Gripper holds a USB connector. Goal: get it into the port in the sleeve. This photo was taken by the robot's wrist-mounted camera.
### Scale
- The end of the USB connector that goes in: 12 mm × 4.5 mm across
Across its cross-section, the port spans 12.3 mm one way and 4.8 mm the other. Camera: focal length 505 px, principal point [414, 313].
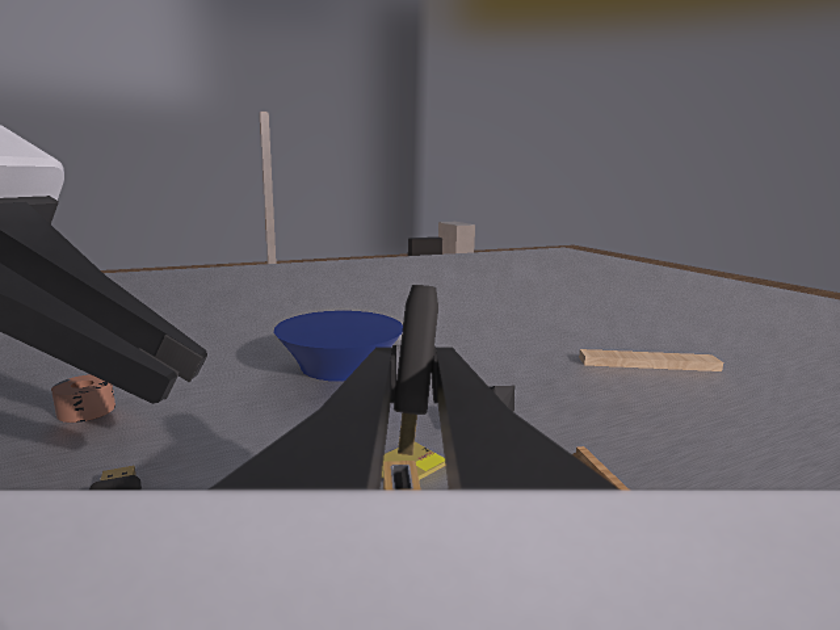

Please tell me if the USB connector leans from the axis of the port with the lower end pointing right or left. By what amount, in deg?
5.4° left
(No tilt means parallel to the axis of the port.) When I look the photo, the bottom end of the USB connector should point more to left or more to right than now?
right
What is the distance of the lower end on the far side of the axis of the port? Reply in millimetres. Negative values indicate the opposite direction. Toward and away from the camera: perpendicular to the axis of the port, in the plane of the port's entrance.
0.6
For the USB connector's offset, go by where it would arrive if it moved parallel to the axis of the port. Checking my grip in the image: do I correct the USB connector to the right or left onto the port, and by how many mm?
Left, 1.0 mm
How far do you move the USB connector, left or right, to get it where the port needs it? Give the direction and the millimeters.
1.0 mm left
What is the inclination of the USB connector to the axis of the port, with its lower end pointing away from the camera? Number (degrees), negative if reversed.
-19.8
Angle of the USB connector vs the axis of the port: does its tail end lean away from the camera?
Yes
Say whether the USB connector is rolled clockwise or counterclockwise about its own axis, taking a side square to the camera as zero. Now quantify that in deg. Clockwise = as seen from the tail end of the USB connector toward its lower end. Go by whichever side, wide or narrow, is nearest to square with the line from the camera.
1.1° counterclockwise
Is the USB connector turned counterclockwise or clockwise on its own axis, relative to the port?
Clockwise
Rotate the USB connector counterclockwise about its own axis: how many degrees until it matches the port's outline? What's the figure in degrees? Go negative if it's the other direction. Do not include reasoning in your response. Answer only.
6.1
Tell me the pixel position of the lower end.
[405, 450]
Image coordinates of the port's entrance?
[401, 477]
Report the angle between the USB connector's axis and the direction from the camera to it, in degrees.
79.3
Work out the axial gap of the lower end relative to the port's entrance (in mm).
8.5
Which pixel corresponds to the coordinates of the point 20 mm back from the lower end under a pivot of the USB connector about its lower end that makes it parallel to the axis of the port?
[406, 388]
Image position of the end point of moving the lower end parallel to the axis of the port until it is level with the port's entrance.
[404, 475]
